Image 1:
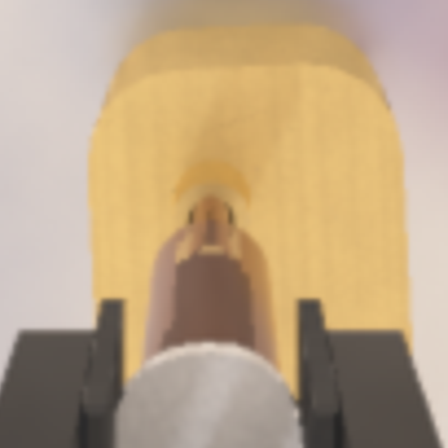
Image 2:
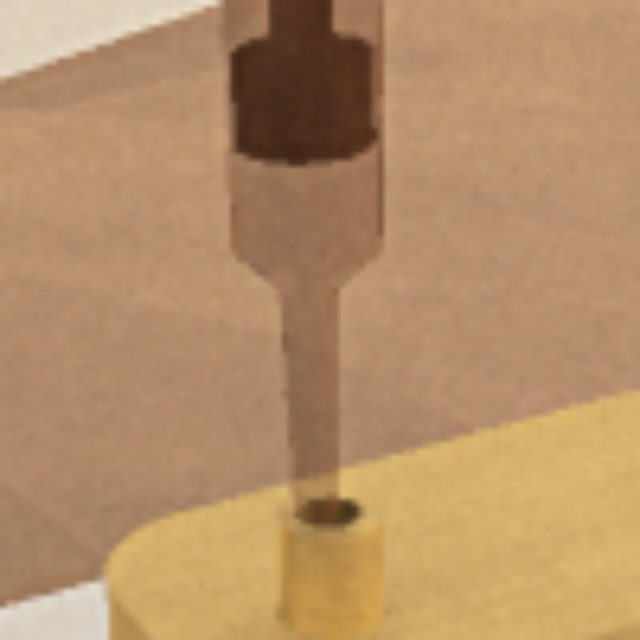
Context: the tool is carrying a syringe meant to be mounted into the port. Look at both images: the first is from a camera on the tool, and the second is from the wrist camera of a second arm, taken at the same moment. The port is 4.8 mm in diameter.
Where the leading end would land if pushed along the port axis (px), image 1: (210, 211)
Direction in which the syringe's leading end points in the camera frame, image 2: [0.04, 0.86, 0.51]
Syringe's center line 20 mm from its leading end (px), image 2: (308, 251)
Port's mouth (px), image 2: (330, 512)
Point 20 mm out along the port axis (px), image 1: (207, 289)
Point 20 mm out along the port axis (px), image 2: (324, 255)
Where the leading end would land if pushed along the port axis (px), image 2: (317, 515)
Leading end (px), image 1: (210, 212)
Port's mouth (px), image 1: (211, 222)
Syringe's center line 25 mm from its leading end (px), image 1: (210, 298)
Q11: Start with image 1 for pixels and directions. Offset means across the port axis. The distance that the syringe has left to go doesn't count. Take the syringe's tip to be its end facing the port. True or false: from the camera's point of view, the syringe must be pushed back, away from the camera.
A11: True
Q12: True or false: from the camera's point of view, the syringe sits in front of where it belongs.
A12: True
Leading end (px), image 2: (317, 511)
